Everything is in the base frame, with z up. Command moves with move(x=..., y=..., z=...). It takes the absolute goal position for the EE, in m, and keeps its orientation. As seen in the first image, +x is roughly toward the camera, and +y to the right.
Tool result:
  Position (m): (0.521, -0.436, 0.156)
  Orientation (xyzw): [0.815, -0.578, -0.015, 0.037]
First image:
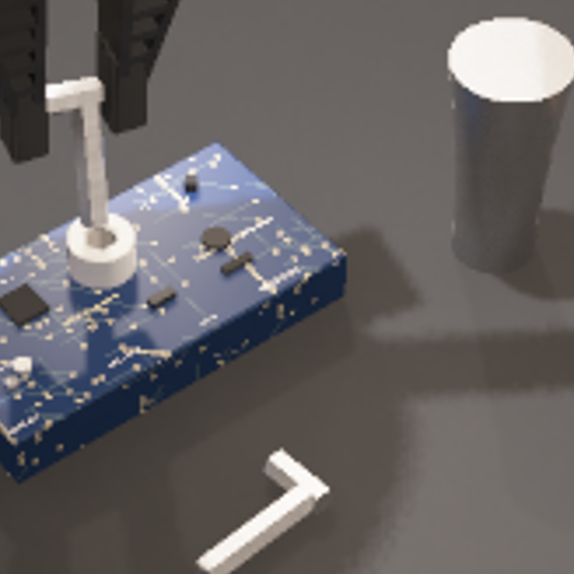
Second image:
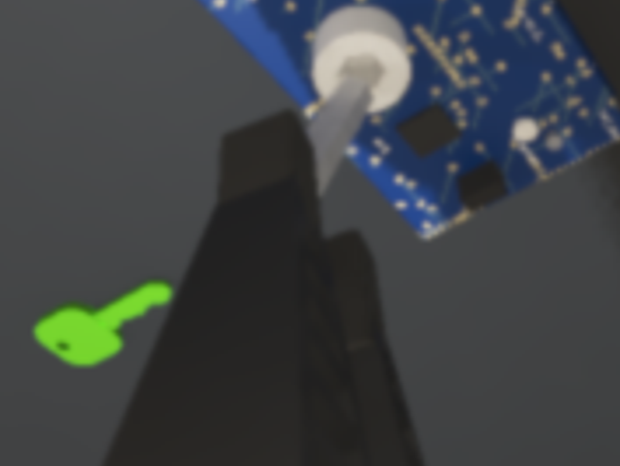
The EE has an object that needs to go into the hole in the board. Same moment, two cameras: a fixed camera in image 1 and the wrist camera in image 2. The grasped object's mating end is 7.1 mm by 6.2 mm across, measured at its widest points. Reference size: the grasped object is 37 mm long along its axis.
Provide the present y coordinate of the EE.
-0.436 m
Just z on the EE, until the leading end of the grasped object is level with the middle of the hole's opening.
move(x=0.521, y=-0.436, z=0.153)
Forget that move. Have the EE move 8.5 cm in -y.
move(x=0.521, y=-0.521, z=0.156)
